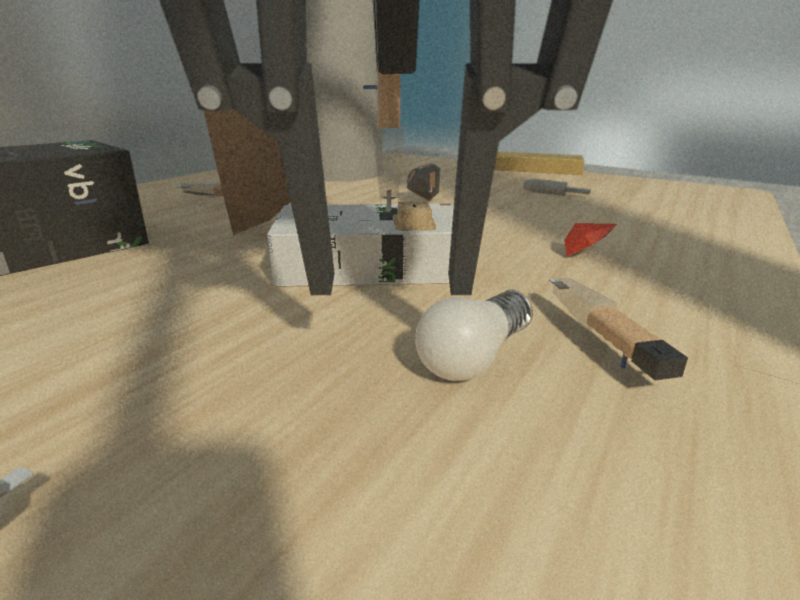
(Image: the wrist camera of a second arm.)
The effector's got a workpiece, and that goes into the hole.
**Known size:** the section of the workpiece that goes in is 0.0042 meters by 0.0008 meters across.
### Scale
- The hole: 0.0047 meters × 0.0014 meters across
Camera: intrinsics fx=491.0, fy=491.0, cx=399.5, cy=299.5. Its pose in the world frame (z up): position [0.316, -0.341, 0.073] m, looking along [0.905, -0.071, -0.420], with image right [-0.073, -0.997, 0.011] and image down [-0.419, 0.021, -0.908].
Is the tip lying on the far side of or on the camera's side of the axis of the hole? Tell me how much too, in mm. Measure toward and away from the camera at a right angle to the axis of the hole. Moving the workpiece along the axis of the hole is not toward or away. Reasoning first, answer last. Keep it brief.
Tip at (389, 210), hole at (414, 206)
Gap along the axis ≈ 0.3 mm
Pushed straight in, it lands at (389, 211)
Its miss has a component of 5.6 px towards the camera
Scale that way ≈ 0.6 px/mm
Offset = 5.6 / 0.6 = 9.3 mm
=> camera's side, 9.3 mm
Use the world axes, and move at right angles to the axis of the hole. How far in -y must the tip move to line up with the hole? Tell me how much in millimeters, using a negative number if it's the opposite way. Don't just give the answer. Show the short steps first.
Move right ≈ 10.5 mm, along [-0.08, -1.00, 0.00]
Move away from the camera ≈ 9.4 mm, along [1.00, -0.08, 0.00]
y: 10.5 × -1.0 + 9.4 × -0.08 = -11.3 mm
=> 11.3
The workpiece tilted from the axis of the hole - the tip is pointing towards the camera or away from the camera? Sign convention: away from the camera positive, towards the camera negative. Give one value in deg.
-4
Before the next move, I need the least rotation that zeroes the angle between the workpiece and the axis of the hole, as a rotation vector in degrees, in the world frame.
[0, -4, 0]
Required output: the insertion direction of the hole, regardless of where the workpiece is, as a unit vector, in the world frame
[0.00, 0.00, -1.00]
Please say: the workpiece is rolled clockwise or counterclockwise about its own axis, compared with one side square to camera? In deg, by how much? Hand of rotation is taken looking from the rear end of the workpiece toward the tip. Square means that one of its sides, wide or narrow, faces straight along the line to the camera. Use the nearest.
Unclear from this view: probably between 53 degrees clockwise and 7 degrees clockwise. I'd look again from closer, or from another side.
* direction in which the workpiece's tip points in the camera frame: [-0.01, 0.93, 0.36]
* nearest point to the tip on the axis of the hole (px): (414, 205)
